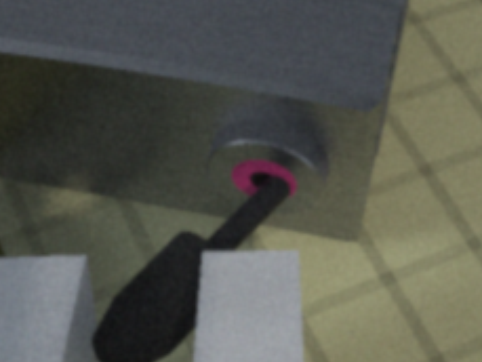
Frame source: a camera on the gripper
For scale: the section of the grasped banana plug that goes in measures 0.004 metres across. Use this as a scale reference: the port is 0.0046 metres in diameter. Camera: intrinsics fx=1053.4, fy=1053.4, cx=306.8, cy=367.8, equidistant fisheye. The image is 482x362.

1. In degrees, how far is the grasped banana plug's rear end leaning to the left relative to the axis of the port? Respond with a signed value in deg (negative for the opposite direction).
25
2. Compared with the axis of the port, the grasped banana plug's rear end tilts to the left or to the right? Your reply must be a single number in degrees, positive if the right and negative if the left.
-25
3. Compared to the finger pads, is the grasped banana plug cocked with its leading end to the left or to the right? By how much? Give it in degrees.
Right, 38°
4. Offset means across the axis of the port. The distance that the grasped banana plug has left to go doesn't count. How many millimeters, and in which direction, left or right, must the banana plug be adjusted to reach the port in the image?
2.8 mm, left
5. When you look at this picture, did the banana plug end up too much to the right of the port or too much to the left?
right
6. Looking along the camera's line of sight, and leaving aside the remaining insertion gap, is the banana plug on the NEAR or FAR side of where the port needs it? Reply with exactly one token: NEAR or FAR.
NEAR
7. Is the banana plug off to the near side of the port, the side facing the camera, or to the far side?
near
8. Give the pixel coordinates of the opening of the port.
(264, 180)
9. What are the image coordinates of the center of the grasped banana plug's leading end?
(282, 183)
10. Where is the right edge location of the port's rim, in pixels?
(278, 184)
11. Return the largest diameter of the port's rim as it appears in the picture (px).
30 px
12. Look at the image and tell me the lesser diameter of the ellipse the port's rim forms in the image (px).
17 px
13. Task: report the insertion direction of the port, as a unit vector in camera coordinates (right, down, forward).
[0.20, -0.88, 0.44]
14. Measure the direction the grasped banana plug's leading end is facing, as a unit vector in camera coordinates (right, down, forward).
[0.59, -0.69, 0.42]
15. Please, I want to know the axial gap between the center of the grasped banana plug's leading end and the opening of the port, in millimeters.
1.6 mm
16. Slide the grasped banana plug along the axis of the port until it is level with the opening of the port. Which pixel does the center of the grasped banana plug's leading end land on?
(284, 175)
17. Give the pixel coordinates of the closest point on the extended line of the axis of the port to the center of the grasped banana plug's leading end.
(261, 189)
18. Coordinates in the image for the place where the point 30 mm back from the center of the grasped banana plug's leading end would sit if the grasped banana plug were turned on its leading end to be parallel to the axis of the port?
(236, 360)
